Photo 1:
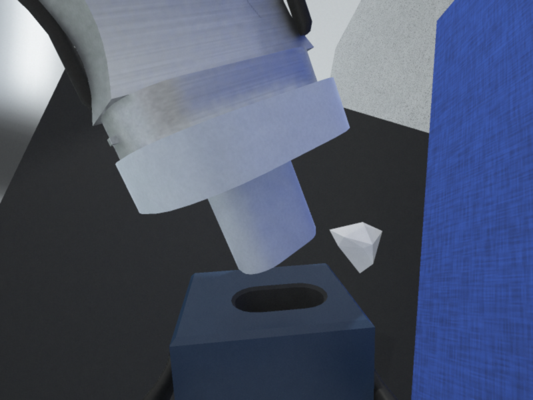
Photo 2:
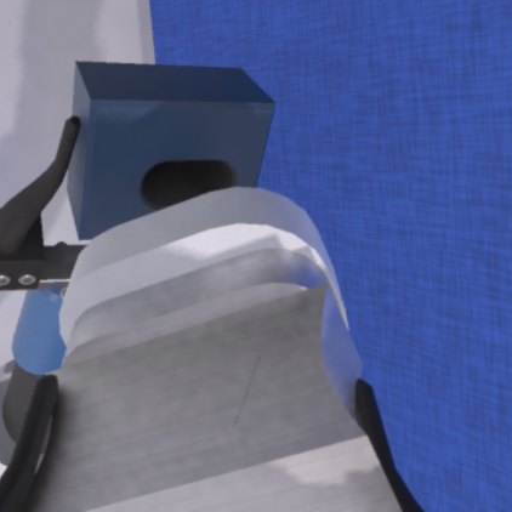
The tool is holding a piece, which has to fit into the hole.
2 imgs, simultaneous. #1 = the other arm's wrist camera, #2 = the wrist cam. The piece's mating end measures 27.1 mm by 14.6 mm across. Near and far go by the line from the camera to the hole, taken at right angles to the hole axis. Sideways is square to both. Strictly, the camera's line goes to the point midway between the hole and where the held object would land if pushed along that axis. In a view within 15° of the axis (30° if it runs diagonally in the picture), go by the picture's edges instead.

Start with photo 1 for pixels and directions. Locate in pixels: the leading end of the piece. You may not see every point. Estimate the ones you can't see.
(279, 250)
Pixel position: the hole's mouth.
(279, 296)
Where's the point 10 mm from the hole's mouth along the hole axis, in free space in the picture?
(278, 265)
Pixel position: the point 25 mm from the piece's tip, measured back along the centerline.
(247, 170)
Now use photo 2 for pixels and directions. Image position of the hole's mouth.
(189, 184)
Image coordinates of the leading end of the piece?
(206, 224)
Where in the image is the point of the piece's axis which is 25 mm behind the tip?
(204, 286)
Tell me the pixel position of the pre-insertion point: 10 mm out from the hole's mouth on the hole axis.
(200, 204)
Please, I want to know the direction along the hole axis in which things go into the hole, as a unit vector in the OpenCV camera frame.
[-0.32, -0.47, 0.82]
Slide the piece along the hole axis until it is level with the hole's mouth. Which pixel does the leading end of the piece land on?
(188, 192)
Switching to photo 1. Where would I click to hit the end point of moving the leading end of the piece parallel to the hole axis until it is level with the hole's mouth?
(281, 300)
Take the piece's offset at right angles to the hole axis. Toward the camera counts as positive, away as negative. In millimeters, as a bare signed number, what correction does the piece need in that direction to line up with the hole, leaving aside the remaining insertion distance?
-3
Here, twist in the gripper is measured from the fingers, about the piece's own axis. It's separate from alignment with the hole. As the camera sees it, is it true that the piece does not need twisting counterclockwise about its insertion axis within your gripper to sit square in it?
Yes
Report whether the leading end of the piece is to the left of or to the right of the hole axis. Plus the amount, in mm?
1 mm right
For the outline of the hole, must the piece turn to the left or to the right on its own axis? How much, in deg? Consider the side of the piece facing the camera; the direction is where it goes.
33° left
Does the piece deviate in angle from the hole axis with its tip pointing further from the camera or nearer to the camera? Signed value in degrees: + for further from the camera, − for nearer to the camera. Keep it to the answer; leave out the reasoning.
3
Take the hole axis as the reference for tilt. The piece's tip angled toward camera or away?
away
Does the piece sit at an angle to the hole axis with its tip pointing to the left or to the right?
right
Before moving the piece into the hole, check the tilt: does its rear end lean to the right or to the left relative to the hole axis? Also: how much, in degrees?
19° left
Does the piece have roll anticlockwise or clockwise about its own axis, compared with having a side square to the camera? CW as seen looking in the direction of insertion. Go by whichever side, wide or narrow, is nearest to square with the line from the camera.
anticlockwise
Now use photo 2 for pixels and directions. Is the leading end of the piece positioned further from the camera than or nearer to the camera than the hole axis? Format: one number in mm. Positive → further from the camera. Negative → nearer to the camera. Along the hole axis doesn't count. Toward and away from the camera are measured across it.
2
